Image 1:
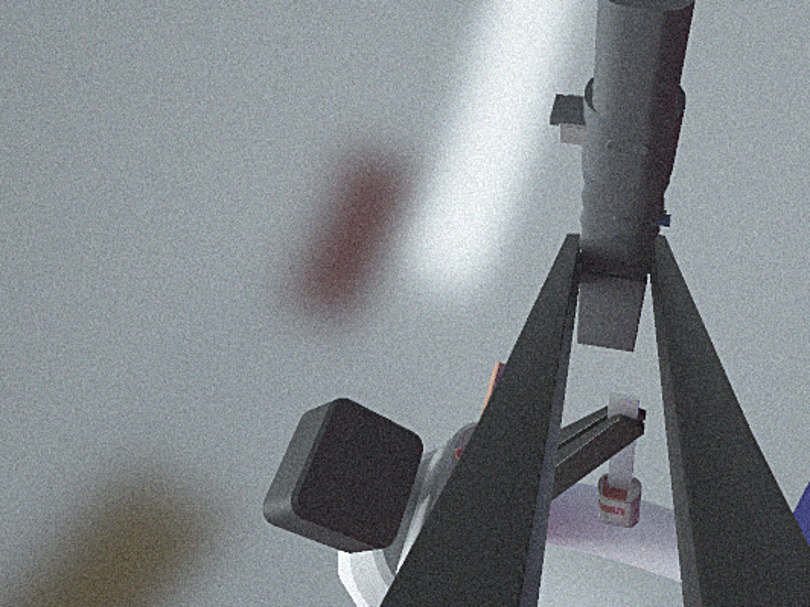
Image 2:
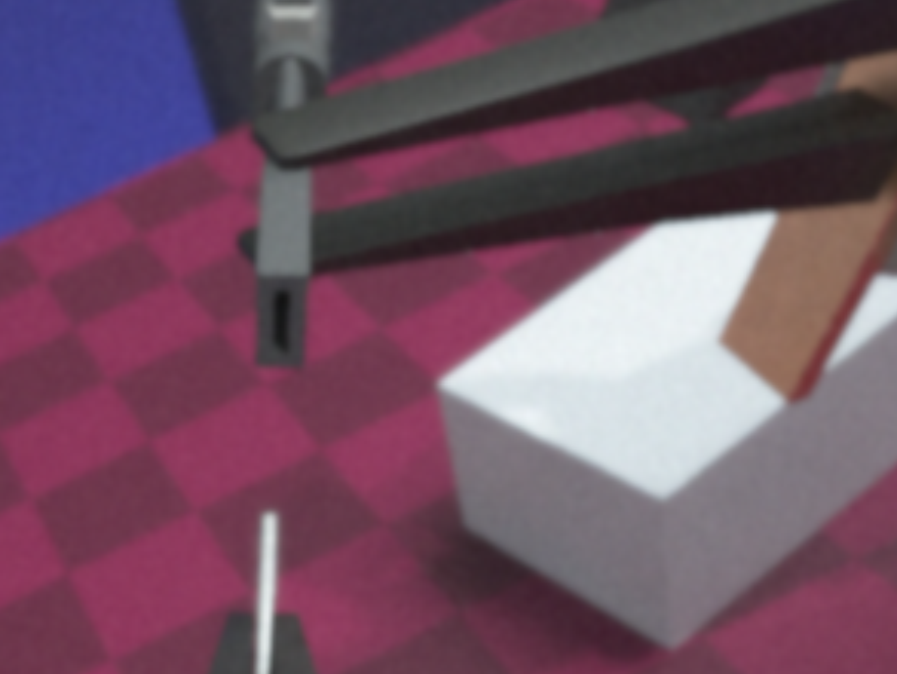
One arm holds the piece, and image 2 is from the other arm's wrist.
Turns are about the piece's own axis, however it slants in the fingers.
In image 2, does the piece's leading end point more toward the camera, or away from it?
toward

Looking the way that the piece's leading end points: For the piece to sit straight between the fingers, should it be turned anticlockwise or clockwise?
anticlockwise

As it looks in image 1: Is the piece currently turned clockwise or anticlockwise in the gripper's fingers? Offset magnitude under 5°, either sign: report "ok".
clockwise

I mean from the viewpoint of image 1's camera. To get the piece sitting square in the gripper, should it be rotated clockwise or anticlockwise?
anticlockwise
